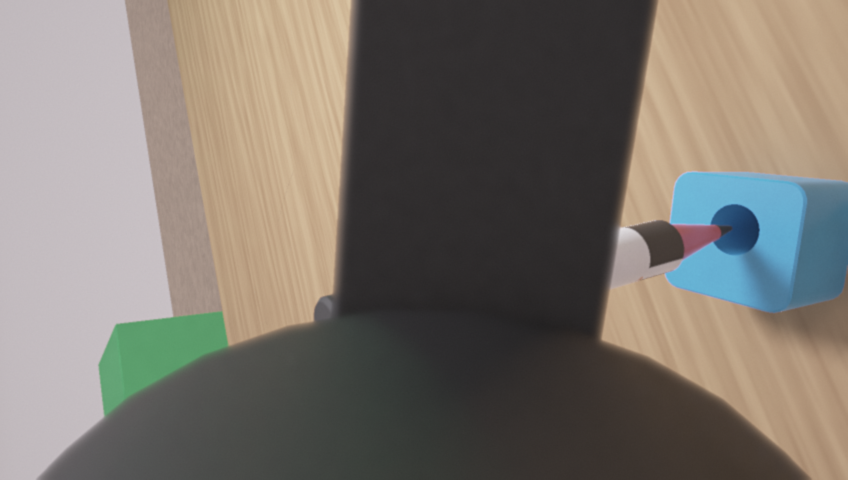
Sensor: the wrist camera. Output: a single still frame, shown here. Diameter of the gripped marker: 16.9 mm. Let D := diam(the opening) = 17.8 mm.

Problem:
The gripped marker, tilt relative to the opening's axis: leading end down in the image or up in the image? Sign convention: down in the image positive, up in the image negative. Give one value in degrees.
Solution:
-6

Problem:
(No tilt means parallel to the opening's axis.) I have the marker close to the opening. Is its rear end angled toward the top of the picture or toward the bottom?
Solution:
Bottom

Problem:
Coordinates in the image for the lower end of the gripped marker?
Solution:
[730, 228]

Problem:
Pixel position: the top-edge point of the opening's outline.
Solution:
[731, 204]

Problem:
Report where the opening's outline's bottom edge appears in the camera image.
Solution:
[736, 255]

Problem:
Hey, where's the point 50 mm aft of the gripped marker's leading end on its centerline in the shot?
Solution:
[630, 254]

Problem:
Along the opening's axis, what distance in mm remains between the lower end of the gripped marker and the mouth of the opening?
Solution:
1.1 mm

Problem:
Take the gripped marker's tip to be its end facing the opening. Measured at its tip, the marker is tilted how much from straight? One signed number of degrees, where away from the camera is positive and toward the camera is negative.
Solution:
-4°

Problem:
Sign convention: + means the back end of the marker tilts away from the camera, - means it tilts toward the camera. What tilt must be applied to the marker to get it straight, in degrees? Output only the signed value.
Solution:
-4

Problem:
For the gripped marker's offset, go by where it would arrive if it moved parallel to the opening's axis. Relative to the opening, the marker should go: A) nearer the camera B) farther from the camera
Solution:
A

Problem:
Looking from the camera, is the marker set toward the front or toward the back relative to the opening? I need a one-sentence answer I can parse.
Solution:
It is set toward the back.

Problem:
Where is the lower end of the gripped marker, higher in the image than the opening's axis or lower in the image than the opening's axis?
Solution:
Higher

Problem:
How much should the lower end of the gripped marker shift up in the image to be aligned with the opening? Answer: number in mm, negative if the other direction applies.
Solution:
-0.7

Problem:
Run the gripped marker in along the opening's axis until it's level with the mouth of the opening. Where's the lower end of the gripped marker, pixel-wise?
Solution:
[731, 228]

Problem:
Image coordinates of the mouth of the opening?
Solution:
[733, 229]
